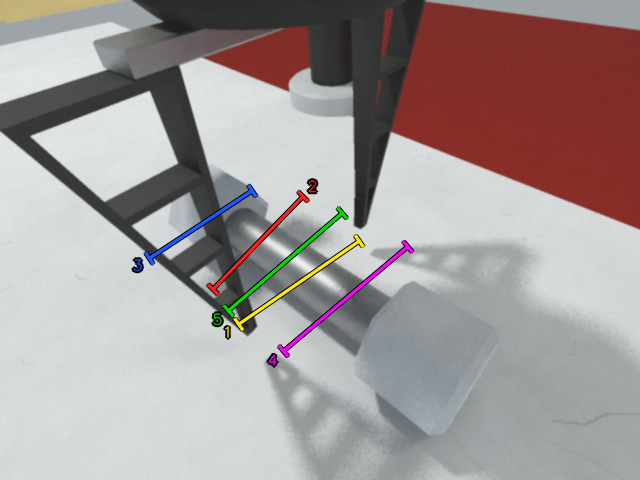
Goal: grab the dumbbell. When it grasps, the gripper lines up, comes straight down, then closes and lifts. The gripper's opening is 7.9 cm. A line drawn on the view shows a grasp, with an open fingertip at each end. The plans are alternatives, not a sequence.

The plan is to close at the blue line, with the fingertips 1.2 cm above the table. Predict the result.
It swings in the fingers, since they grip too far from its center of mass.

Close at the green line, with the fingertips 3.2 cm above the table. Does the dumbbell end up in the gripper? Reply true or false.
false

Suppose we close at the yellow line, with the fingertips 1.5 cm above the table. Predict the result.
It's held firmly, and lifts cleanly.
